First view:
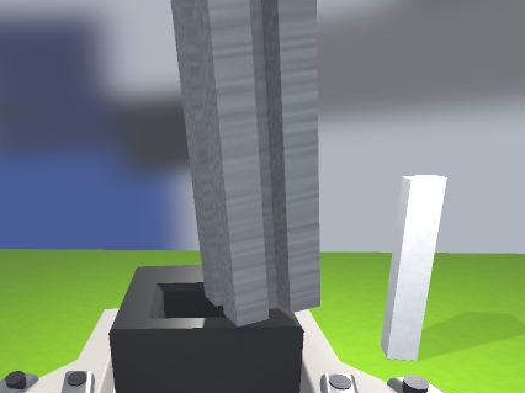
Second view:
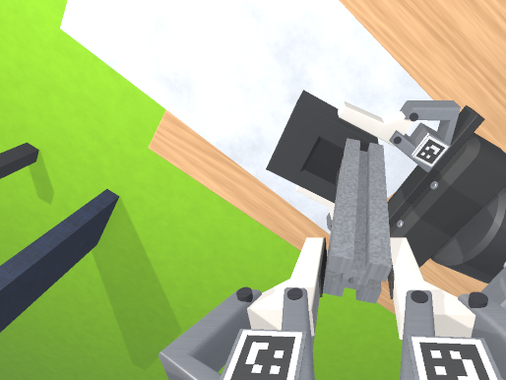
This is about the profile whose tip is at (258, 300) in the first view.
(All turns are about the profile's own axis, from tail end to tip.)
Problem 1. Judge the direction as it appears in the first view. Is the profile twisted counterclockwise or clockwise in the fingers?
Clockwise
